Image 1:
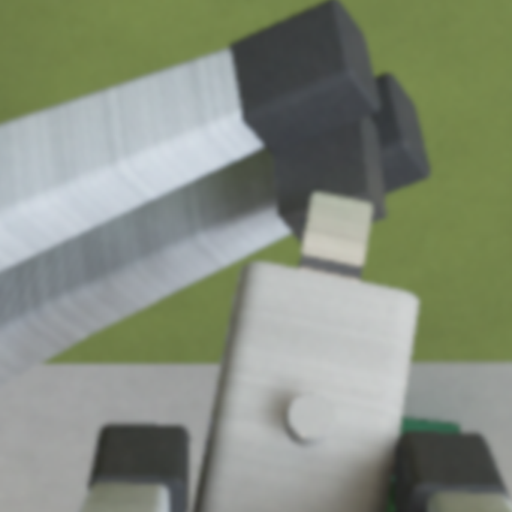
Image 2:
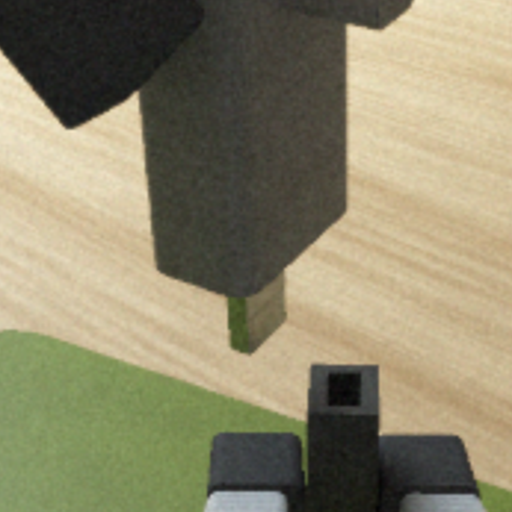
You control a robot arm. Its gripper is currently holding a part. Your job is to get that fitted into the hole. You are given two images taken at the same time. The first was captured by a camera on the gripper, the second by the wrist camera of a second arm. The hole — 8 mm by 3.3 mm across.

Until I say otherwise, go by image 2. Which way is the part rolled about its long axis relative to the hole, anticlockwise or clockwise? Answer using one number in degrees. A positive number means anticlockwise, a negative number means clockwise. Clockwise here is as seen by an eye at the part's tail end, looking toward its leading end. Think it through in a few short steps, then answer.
Across its leading end, its midline runs from [249, 332] to [268, 338]
Matched to the hole, that would run from [247, 335] to [270, 335]
So it's rolled about 30° clockwise
=> -30
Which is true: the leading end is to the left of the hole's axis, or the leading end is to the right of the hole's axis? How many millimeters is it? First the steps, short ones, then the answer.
Leading end at [258, 335], hole at [343, 388]
Gap along the axis ≈ 3.8 mm
Pushed straight in, it lands at [258, 369]
Its miss has a component of 85.7 px to the left
Scale that way ≈ 9.85 px/mm
Offset = 85.7 / 9.85 = 8.7 mm
=> Left, 8.7 mm
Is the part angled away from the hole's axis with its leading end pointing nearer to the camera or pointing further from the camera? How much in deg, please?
Further, 14 deg
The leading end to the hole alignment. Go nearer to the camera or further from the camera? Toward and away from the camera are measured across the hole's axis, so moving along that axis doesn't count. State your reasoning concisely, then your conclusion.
Image 2: leading end at [258, 335], hole at [343, 388]
Image 1: leading end at [341, 202], hole at [332, 217]
Let g be the gap along the axis, d the offset away from image 2's camera, and s the offset to the right in image 2
s ≈ -8.7 mm
In image 2 it looks 5.2 mm out along the axis: 0.91 g + 0.42 d + 0.01 s = 5.2
In image 1 it looks 1.2 mm across the axis (right is positive): 0.94 d + 0.33 s = 1.2
Solving: g = 3.8 mm, d = 4.3 mm
=> Nearer
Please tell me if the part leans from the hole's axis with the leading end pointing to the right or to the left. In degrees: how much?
Right, 2 deg
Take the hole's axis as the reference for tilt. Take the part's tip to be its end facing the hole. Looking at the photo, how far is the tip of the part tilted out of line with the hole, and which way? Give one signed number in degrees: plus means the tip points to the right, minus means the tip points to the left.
2°
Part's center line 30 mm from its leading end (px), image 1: [299, 442]
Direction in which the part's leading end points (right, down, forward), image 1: [0.18, -0.91, 0.37]
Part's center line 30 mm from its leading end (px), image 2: [245, 71]
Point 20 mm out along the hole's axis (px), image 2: [349, 199]
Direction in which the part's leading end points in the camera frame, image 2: [0.05, 0.80, 0.60]
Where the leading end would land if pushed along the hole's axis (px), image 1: [338, 174]
